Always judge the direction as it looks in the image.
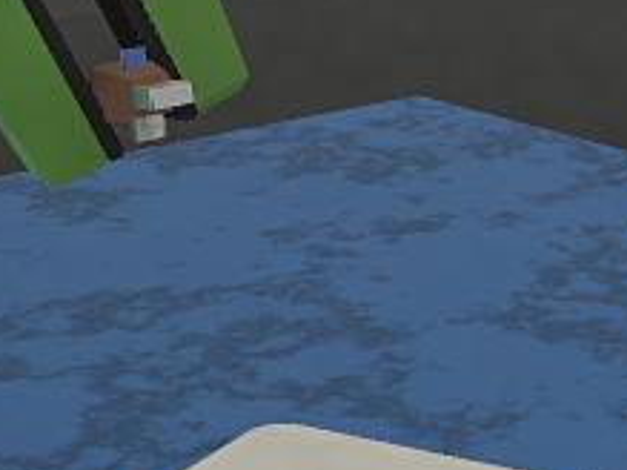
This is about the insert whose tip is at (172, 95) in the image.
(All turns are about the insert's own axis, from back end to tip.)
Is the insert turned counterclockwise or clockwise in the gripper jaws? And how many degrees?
17 deg clockwise
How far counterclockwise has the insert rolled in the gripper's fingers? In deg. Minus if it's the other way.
-17
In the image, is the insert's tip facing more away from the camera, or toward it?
toward
